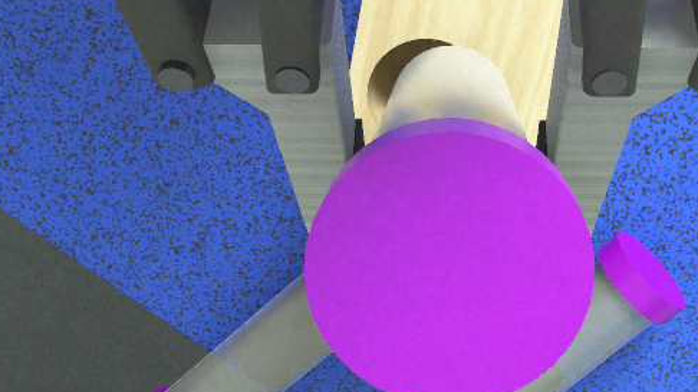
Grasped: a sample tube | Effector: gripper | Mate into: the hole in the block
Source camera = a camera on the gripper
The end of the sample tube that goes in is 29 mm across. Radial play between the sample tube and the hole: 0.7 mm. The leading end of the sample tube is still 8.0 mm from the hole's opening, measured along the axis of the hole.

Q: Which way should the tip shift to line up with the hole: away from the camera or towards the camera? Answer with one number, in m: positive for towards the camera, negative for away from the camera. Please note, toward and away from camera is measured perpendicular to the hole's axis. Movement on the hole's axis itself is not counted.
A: -0.0014
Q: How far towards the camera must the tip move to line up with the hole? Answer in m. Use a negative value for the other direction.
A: -0.0014
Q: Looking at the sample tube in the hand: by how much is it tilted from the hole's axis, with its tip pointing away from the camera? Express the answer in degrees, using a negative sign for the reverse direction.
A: 11
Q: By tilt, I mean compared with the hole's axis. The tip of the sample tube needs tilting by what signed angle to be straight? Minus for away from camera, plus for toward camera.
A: +11°
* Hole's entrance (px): (427, 97)
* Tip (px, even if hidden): (450, 105)
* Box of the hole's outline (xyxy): [367, 38, 486, 152]
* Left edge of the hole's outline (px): (367, 92)
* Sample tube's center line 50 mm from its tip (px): (450, 148)
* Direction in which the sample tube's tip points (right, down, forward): [0.01, -0.30, 0.95]
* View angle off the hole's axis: 21 degrees
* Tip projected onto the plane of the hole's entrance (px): (451, 93)
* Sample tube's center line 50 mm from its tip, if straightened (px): (446, 196)
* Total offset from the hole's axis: 0.0062 m
